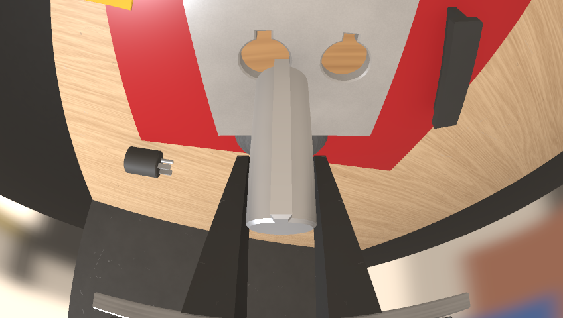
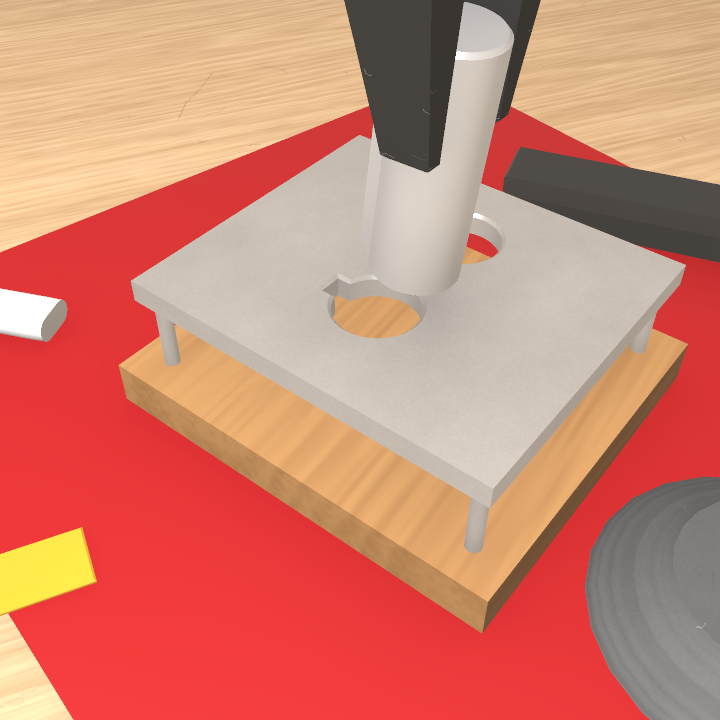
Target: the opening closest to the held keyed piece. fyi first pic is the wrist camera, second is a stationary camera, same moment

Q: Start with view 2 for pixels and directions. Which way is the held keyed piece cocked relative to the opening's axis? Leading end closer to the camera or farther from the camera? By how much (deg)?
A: farther, 4°
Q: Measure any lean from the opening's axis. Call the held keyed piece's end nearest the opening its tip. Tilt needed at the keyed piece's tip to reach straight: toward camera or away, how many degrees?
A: Toward, 4°
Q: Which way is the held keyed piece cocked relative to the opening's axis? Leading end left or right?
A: left
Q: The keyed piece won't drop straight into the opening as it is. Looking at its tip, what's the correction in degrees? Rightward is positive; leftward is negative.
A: +5°
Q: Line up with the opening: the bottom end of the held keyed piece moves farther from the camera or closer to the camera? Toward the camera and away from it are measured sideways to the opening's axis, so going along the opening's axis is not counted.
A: closer
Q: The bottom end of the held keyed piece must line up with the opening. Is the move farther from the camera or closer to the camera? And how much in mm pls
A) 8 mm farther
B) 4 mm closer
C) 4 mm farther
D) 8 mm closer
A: B
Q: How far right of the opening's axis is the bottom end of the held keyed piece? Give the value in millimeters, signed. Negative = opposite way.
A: 10
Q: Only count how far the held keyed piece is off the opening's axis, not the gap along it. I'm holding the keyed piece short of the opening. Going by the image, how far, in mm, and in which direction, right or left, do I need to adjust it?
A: 10 mm, left
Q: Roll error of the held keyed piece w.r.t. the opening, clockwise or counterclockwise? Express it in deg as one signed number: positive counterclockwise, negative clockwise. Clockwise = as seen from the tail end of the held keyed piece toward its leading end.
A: 0
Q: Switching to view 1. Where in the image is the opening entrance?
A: (264,60)
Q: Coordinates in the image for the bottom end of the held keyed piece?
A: (281,83)
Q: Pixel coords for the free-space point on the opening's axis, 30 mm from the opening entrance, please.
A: (261,99)
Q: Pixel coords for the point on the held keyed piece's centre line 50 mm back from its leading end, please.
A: (281,174)
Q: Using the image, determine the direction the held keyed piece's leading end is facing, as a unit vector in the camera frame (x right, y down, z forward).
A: [0.00, -0.89, 0.46]
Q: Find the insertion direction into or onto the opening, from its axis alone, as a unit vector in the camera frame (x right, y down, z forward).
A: [0.00, -0.83, 0.56]
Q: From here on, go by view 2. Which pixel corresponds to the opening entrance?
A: (376,305)
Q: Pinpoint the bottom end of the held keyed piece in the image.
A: (414,267)
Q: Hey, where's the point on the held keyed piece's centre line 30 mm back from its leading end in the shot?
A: (429,179)
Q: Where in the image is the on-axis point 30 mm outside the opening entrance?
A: (378,217)
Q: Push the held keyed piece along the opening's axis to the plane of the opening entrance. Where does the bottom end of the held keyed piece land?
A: (412,298)
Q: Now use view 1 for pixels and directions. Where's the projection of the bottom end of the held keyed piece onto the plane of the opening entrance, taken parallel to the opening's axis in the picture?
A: (281,70)
